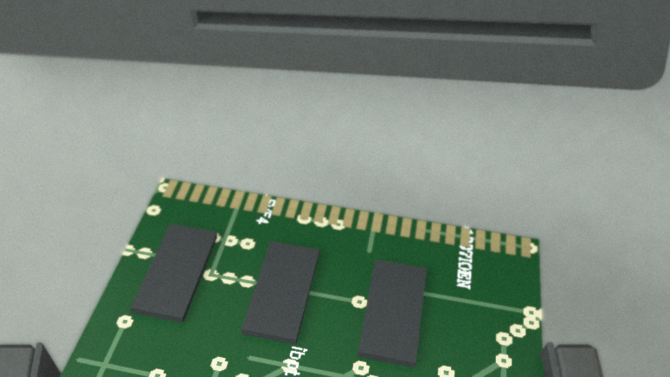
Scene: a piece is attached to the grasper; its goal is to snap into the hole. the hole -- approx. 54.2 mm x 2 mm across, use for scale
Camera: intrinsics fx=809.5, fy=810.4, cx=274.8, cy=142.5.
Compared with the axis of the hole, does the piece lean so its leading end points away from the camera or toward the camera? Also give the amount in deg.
0°
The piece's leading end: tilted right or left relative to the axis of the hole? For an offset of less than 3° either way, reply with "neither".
Left
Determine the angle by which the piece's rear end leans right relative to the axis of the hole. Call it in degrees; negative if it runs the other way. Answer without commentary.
+4
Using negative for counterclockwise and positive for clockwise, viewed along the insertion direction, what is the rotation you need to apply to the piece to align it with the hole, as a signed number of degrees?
-8°
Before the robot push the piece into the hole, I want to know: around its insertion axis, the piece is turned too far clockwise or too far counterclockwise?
Too far clockwise
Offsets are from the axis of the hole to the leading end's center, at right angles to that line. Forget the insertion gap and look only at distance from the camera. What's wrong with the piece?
Too far from the camera.
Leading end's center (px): (342, 210)
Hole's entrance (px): (378, 26)
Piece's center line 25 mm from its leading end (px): (308, 352)
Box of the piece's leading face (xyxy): [166, 177, 534, 245]
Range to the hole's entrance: 11.2 cm
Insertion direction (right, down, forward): [0.29, -0.59, 0.75]
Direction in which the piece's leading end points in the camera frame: [0.23, -0.61, 0.76]
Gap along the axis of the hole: 12.5 mm
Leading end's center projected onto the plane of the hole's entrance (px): (361, 157)
